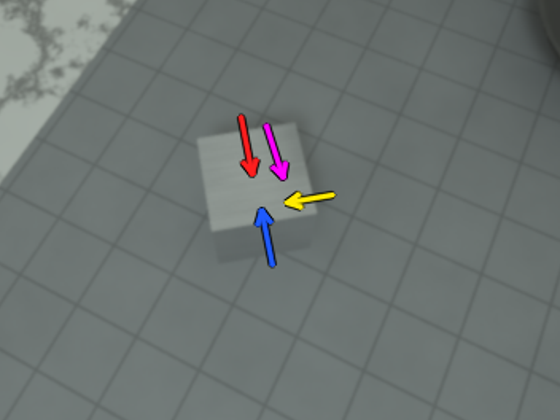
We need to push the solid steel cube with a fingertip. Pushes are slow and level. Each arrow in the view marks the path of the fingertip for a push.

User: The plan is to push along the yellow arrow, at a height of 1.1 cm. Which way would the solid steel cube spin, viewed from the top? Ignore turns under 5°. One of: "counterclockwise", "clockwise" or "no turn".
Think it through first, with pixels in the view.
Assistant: The push goes from (332, 194) to (287, 202).
In the view, it goes mostly left.
The center of mass is at (255, 195). Projected to the push's height, it's at (256, 206).
The push's line passes through the center of mass.
Pushing left, through the center of mass, slides it with almost no turn.
Answer: no turn
